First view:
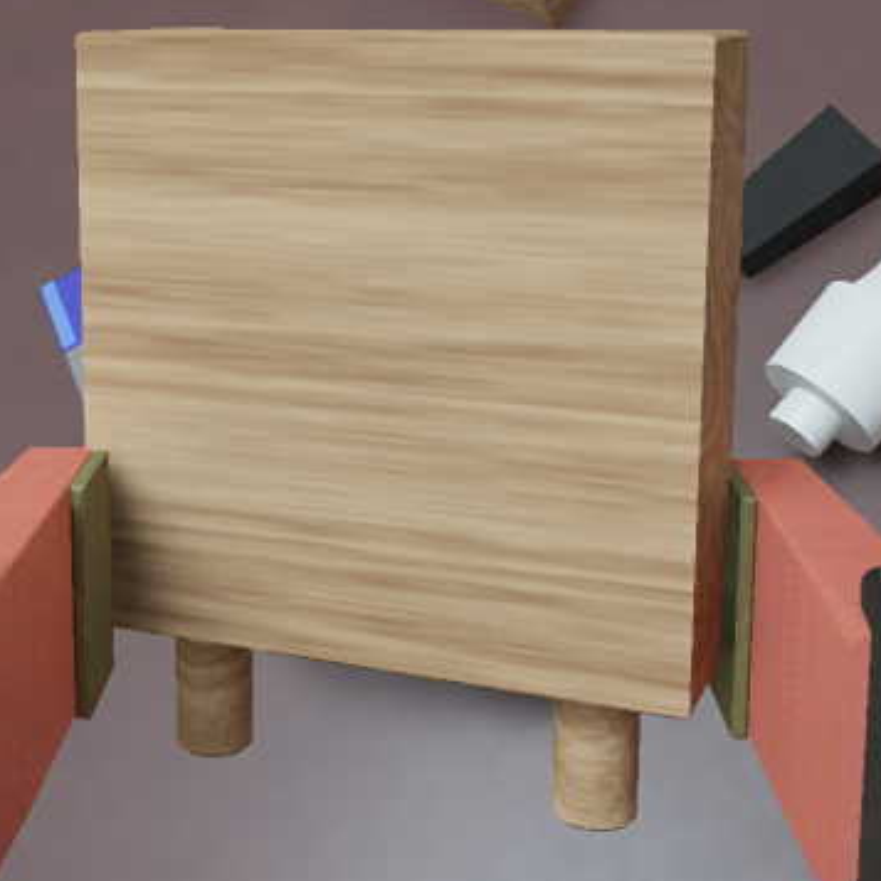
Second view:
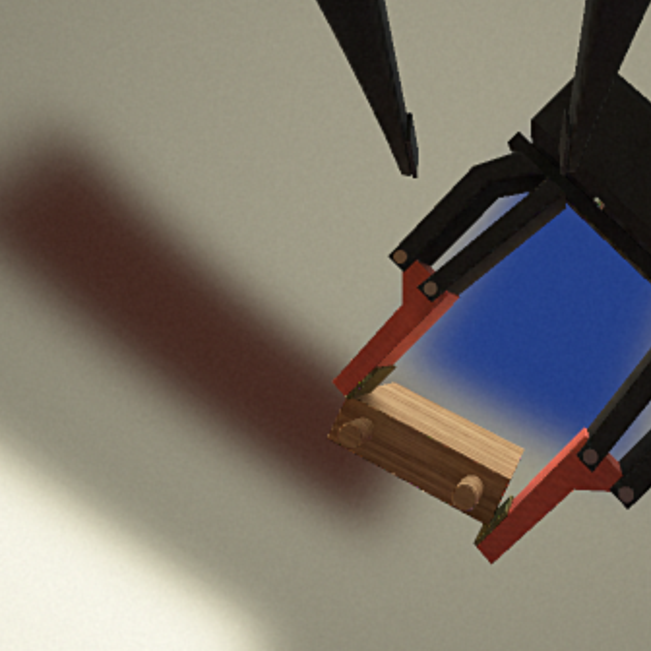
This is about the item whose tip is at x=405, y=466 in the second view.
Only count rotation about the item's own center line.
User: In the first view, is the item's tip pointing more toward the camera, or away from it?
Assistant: away
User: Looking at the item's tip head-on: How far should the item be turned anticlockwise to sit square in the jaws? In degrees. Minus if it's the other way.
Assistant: -20
